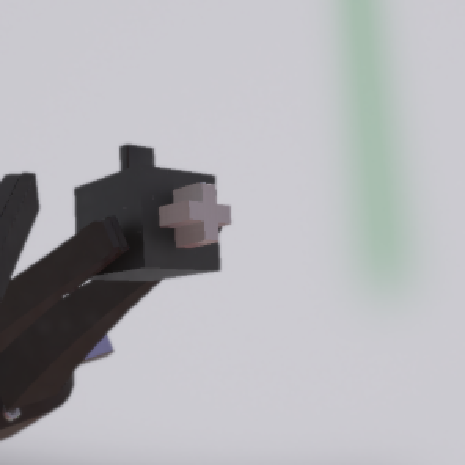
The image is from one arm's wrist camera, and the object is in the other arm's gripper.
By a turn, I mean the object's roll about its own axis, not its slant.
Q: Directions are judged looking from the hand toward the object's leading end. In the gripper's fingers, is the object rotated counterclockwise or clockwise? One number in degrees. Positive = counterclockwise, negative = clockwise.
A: 13

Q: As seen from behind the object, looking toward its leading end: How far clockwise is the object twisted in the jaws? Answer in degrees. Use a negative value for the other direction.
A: -13

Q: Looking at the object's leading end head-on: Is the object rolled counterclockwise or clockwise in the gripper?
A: Clockwise
